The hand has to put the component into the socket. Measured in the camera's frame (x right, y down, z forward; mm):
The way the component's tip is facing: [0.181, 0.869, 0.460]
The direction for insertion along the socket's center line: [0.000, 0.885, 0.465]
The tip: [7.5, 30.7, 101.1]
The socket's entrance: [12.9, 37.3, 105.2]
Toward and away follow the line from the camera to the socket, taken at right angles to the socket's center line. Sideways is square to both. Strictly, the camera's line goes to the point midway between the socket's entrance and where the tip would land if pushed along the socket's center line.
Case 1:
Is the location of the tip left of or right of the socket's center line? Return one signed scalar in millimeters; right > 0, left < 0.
-5.3
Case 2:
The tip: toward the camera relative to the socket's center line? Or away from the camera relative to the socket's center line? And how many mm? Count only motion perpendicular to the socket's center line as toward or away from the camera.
toward, 1.3 mm
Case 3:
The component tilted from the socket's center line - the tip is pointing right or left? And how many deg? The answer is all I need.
right, 10°
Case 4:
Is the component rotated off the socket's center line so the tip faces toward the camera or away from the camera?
away
